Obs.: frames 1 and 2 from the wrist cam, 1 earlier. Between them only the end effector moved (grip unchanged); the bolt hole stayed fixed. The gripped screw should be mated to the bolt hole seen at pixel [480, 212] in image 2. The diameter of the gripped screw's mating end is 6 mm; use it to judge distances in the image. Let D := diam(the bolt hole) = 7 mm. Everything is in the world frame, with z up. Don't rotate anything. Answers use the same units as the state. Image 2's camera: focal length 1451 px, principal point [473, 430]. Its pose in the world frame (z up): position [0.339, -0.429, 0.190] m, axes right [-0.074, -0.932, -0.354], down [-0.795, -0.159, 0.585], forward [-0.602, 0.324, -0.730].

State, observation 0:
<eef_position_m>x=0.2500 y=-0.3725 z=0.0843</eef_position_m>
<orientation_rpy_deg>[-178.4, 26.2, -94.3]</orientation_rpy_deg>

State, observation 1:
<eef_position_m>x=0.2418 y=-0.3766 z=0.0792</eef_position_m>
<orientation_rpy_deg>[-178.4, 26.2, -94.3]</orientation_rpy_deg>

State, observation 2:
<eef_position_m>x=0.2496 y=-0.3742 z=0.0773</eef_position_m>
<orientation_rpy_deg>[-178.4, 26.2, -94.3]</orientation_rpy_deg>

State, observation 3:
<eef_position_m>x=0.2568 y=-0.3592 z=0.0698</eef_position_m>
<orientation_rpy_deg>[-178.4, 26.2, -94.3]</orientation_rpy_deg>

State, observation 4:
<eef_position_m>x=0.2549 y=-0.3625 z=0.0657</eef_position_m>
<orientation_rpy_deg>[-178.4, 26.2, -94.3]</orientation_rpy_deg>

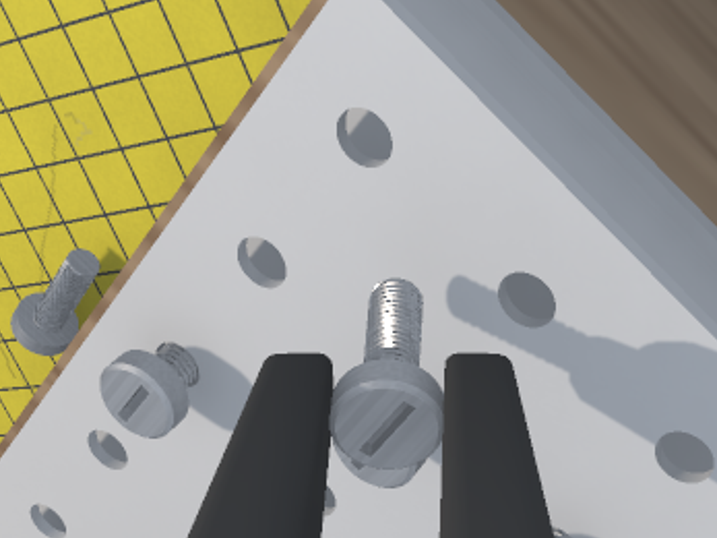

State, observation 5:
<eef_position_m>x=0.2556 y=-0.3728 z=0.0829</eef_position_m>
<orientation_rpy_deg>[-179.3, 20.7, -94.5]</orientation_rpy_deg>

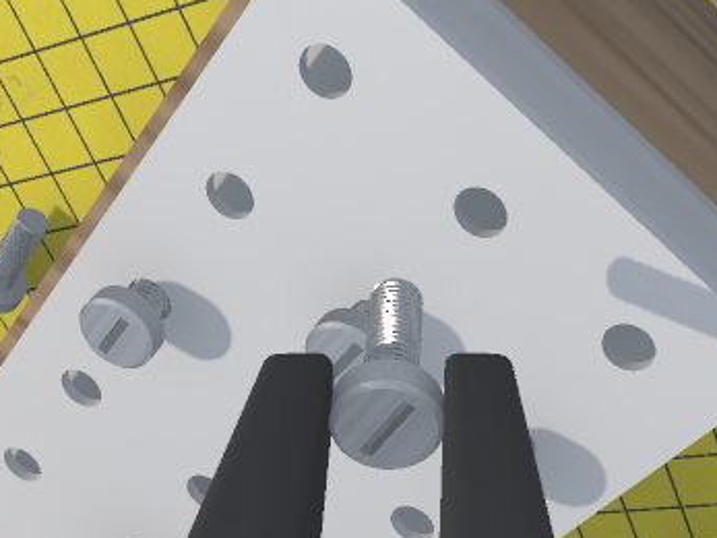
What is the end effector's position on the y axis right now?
-0.3728
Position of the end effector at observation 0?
x=0.2500 y=-0.3725 z=0.0843
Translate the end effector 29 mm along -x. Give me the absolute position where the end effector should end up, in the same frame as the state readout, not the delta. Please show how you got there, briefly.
Now at x=0.2556 y=-0.3728 z=0.0829
Move by x=-0.0290 y=0.0000 z=0.0000
x: 0.2556 - 0.0290 = 0.2266
y: -0.3728 + 0.0000 = -0.3728
z: 0.0829 + 0.0000 = 0.0829
=> x=0.2266 y=-0.3728 z=0.0829
